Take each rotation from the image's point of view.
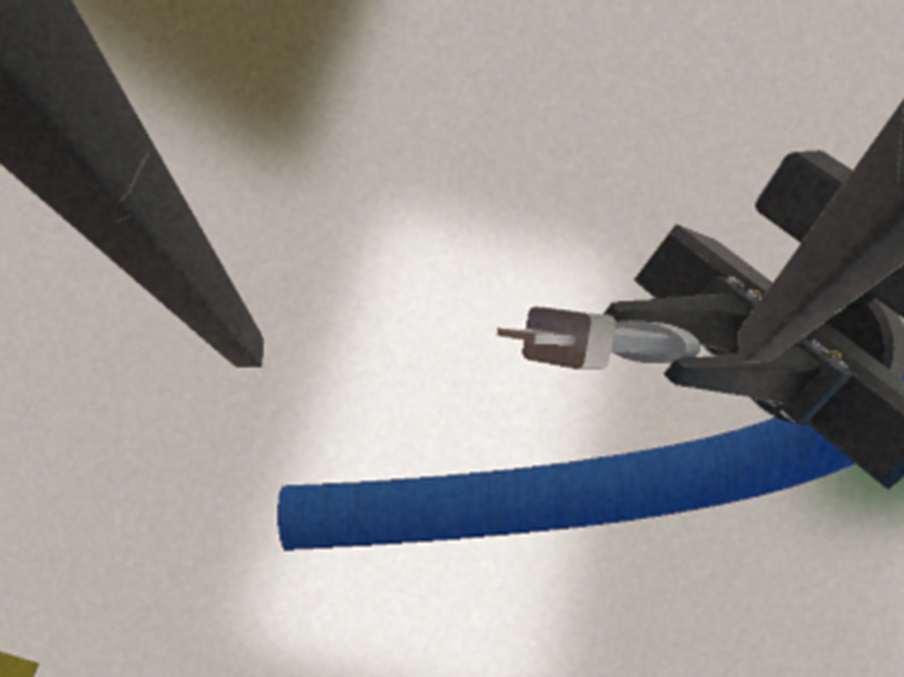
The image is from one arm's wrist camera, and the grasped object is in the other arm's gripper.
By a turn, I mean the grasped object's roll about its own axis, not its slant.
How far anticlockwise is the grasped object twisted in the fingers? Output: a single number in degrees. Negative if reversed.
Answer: 30

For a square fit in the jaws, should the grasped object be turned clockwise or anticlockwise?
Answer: Clockwise
